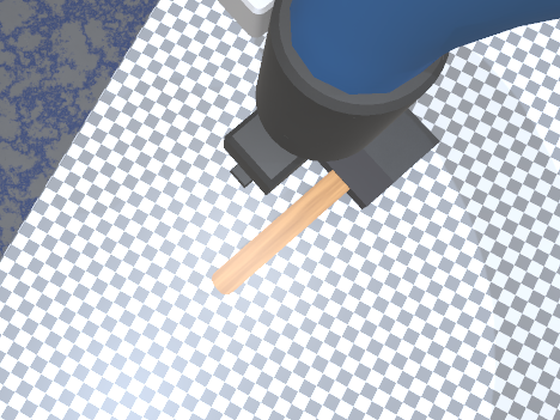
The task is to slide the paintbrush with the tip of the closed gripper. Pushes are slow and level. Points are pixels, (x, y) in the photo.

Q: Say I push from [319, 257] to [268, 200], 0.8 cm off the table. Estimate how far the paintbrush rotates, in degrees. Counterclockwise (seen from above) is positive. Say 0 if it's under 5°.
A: -22
